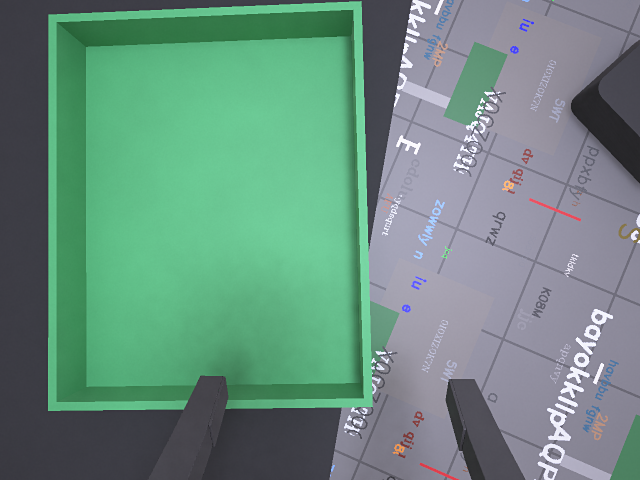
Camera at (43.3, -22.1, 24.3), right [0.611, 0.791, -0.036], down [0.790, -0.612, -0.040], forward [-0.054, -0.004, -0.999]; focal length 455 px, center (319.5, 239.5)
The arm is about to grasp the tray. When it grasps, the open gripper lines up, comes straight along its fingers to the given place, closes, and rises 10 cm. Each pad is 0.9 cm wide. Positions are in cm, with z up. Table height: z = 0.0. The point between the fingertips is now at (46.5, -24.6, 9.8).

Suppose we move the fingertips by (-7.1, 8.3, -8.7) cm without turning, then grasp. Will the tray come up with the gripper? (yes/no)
yes
